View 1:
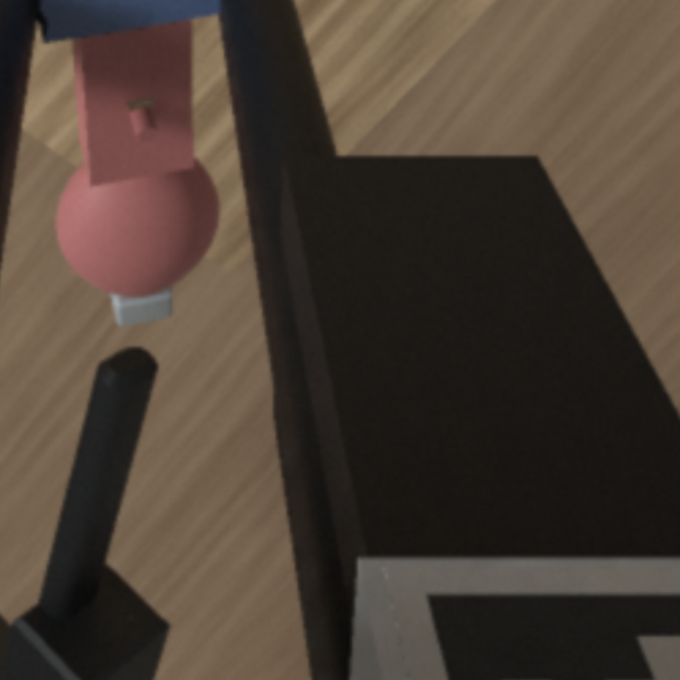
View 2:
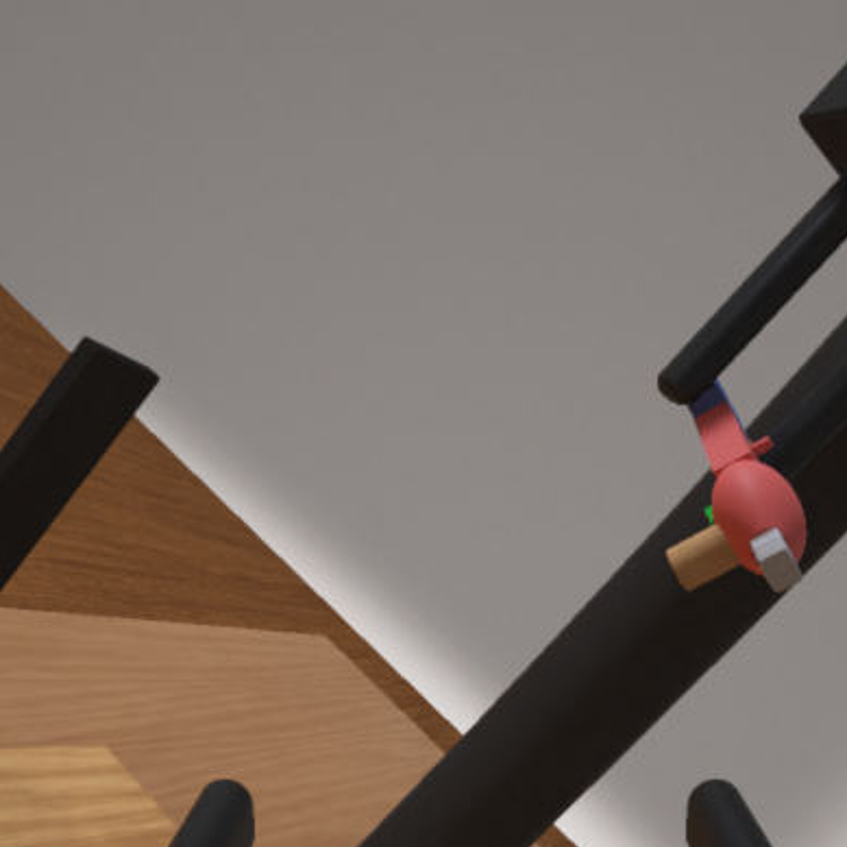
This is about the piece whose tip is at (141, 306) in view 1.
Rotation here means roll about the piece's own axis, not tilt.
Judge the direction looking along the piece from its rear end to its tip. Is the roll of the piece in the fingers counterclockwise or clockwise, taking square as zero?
counterclockwise
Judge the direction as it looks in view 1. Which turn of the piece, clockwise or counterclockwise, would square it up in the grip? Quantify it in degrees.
12.0° clockwise
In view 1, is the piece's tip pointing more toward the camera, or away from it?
away
